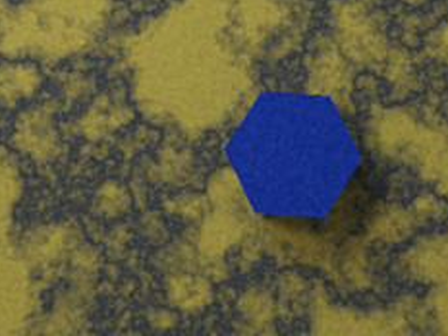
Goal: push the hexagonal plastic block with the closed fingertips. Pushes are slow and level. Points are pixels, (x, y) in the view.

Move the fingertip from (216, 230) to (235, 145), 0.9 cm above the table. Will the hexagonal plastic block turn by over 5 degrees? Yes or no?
Yes
